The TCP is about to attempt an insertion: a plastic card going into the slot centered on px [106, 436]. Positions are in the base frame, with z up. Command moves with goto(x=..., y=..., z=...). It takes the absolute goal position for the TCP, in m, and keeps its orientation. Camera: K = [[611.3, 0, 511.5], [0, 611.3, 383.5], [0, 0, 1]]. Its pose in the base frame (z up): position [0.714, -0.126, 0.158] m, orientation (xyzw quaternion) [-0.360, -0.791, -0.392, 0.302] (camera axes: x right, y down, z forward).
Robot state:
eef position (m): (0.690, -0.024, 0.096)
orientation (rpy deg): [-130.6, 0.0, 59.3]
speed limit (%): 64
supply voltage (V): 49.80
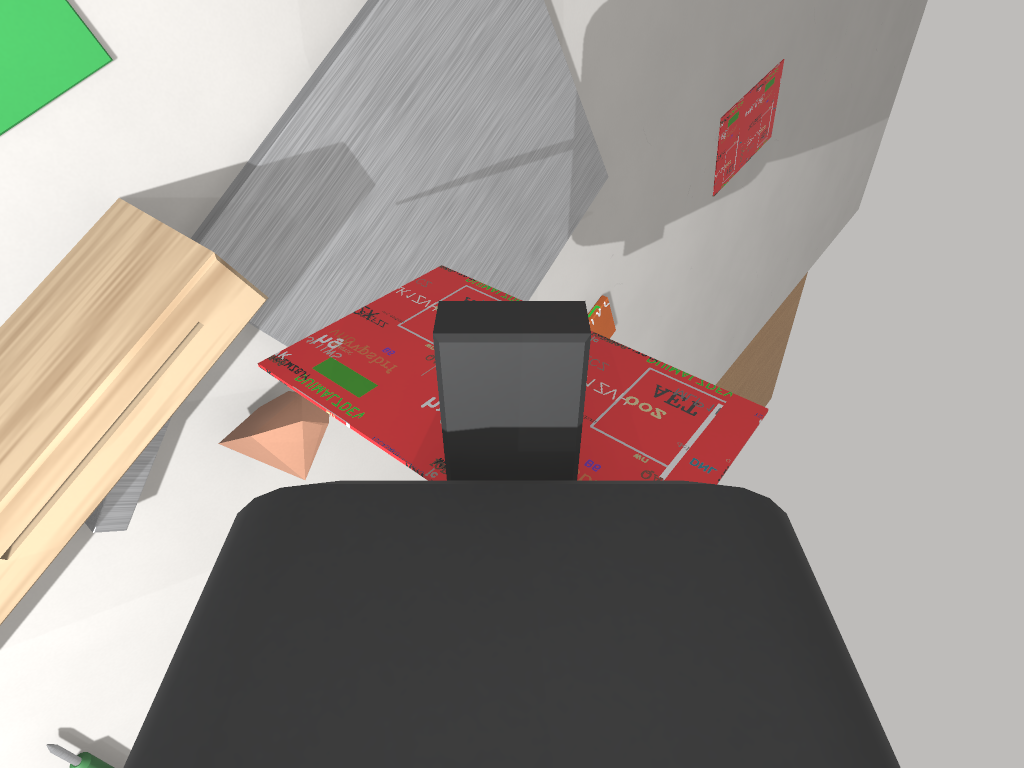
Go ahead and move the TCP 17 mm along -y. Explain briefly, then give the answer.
Now at (0.690, -0.024, 0.096)
Move by (0.000, -0.017, 0.000)
x: 0.690 + 0.000 = 0.690
y: -0.024 - 0.017 = -0.041
z: 0.096 + 0.000 = 0.096
Final answer: goto(x=0.690, y=-0.041, z=0.096)

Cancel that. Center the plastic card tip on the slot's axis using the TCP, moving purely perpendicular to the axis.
goto(x=0.740, y=-0.047, z=0.096)

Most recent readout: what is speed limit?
64%
